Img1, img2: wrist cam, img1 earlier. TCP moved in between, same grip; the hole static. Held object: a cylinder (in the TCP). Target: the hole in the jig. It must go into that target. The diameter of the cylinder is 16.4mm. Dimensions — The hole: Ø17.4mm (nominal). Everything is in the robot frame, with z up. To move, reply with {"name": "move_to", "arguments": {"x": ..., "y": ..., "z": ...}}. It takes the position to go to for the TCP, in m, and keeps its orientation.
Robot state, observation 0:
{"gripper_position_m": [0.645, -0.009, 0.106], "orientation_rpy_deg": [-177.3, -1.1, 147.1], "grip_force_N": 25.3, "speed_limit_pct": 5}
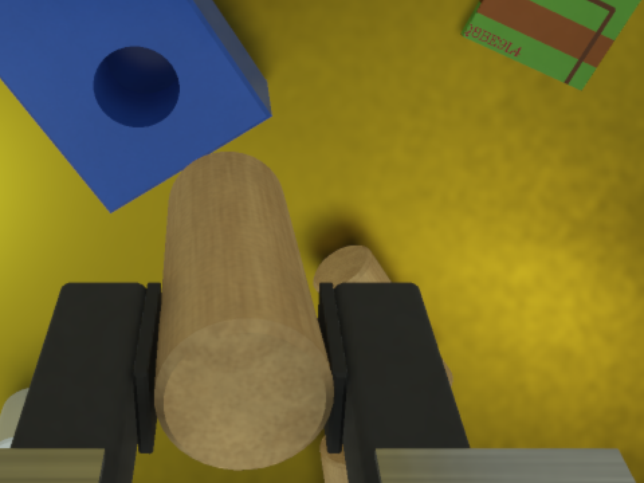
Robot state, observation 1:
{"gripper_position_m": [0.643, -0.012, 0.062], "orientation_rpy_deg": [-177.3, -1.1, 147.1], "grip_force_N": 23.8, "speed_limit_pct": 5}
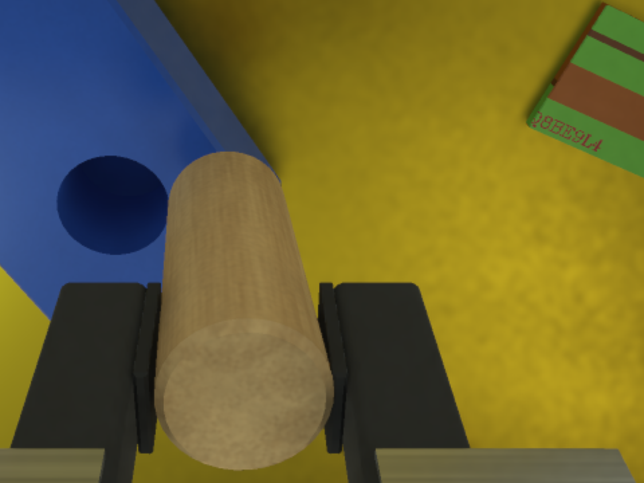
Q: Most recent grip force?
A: 23.8 N
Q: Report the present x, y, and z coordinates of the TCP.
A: [0.643, -0.012, 0.062]
